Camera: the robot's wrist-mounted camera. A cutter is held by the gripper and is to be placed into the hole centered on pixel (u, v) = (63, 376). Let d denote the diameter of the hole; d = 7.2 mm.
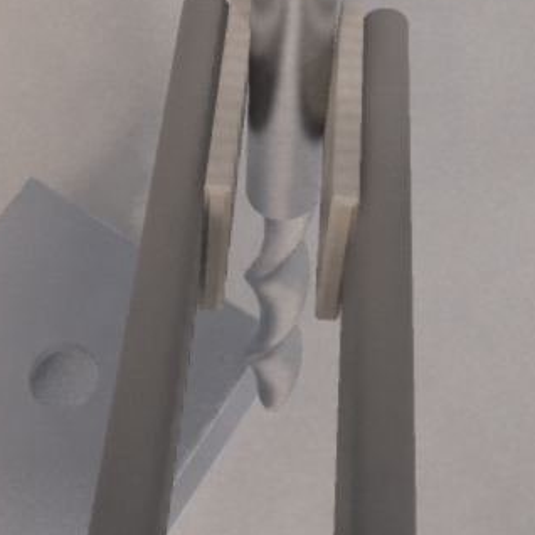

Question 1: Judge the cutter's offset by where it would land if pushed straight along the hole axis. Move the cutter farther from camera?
Yes

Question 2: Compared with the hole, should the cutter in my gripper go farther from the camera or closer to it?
It should go farther from the camera.

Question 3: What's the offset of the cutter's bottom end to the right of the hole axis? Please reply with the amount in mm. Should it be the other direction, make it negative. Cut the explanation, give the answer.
20

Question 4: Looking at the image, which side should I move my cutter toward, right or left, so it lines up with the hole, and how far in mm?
Left, 20 mm

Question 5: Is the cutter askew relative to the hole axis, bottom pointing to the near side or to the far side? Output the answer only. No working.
Near side

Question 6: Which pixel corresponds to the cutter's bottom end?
(269, 384)

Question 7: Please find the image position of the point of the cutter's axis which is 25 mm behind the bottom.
(277, 259)

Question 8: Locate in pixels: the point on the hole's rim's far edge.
(58, 343)

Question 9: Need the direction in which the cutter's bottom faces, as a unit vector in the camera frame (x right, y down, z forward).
[-0.07, 0.67, 0.74]

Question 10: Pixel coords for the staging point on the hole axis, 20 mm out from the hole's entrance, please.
(37, 311)

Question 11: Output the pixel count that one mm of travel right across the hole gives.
10.0

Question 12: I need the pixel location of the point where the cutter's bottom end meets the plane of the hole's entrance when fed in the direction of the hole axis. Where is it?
(269, 390)

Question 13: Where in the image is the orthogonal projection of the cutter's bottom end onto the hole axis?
(61, 369)

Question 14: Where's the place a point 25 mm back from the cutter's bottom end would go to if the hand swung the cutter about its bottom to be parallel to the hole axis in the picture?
(272, 300)
